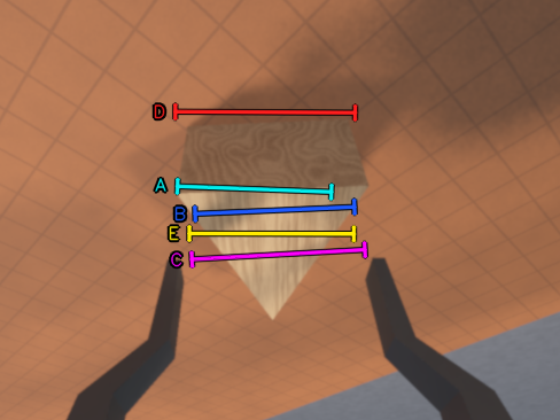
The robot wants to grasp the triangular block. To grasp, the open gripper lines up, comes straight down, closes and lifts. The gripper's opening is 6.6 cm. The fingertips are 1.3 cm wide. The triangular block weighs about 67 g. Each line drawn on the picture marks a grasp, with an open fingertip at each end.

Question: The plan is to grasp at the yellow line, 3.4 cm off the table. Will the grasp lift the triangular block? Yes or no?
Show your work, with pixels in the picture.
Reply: Open fingertips: (189, 233) and (353, 233)
Way in: clear.
The fingers overlap it by 0.7 cm from their tips.
Width at the pads: 4.6 cm
Once gripped, the pads press on it about 20° from head-on.
Weight: about 67 g
Center of mass: (269, 207), 0.2 cm horizontally from the middle of where it's gripped
The pads can hold that.
Answer: Yes
